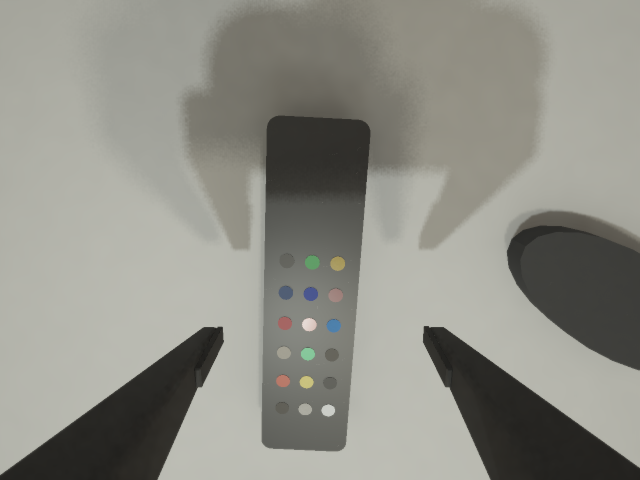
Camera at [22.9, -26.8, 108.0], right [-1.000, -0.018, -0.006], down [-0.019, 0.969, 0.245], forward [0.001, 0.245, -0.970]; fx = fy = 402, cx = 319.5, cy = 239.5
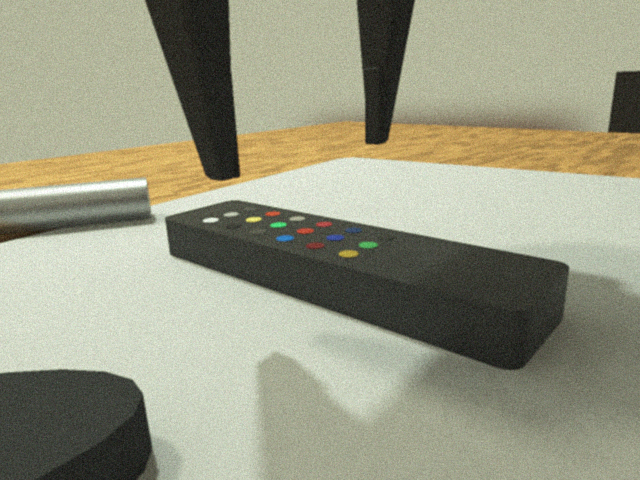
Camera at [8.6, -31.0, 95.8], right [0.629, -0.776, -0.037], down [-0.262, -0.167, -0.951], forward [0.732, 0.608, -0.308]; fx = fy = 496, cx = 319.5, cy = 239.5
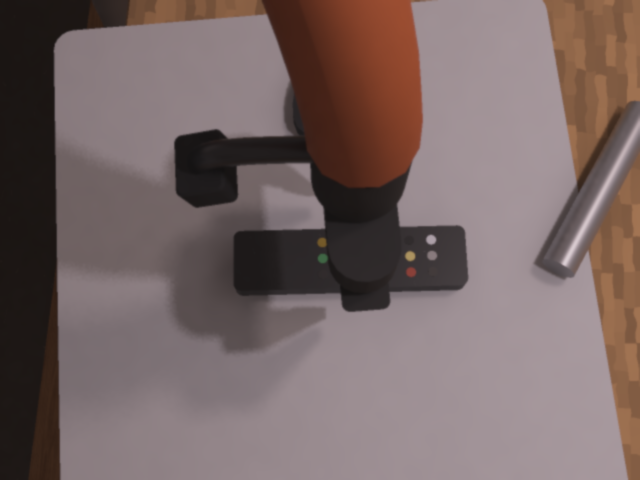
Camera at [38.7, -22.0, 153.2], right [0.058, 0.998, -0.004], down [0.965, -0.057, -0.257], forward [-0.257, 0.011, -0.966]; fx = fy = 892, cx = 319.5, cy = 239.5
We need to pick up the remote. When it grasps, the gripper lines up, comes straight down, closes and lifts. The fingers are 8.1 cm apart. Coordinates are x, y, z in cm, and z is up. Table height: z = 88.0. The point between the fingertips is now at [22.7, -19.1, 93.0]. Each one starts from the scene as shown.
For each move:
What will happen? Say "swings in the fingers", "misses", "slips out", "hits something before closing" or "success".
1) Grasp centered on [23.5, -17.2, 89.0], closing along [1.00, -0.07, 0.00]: success
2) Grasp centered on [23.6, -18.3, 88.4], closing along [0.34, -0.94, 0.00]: hits something before closing
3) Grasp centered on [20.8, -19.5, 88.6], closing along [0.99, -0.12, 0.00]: hits something before closing
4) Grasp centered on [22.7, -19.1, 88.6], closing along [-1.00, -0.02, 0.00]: success
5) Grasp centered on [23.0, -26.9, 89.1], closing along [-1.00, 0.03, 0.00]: success
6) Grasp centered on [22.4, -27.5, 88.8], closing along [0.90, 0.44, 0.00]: slips out
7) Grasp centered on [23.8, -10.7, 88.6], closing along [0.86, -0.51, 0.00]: slips out
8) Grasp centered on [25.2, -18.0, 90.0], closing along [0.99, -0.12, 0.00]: misses
